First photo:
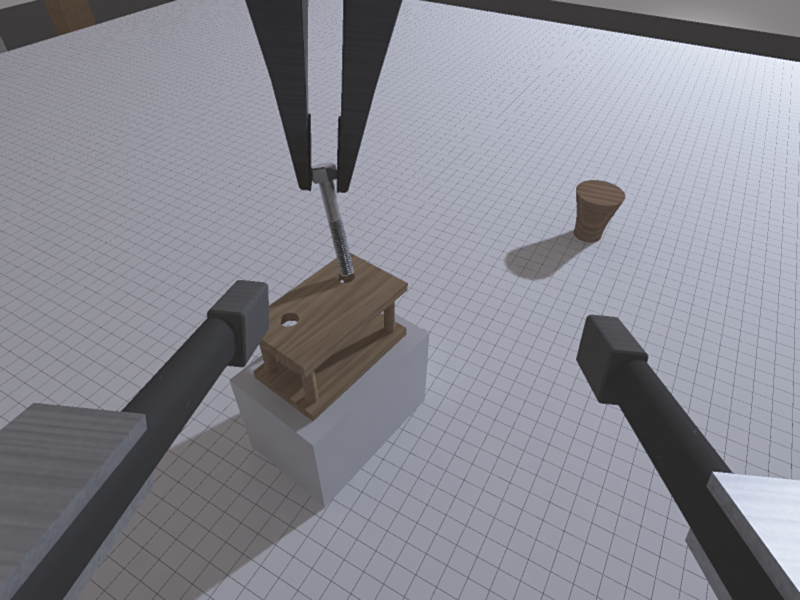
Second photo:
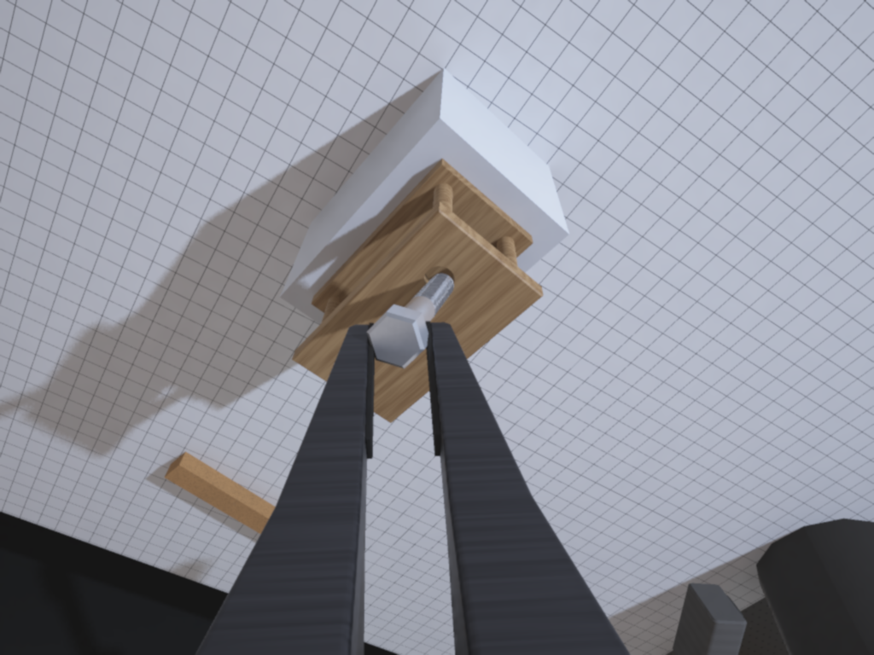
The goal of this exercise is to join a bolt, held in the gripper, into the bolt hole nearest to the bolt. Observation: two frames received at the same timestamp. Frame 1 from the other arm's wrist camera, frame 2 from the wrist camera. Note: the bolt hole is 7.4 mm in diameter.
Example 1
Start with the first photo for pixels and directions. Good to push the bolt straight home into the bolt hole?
No. Tilt the bolt's rear end 8° right and 19° toward the camera, pivoting on its tip. Move the bolt 0.7 mm left. Then guide it straight in.
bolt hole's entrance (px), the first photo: [345, 277]
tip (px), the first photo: [347, 273]
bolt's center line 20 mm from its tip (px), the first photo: [336, 227]
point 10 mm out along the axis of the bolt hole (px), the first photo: [344, 258]
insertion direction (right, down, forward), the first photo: [-0.01, 0.73, 0.69]
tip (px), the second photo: [442, 284]
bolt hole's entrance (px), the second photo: [439, 279]
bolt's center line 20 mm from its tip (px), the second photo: [424, 305]
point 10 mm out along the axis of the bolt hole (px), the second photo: [438, 301]
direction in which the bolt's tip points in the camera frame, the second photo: [0.20, -0.27, 0.94]
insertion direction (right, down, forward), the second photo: [0.04, -0.58, 0.82]
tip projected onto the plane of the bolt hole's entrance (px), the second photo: [442, 280]
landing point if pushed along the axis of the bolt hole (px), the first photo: [347, 277]
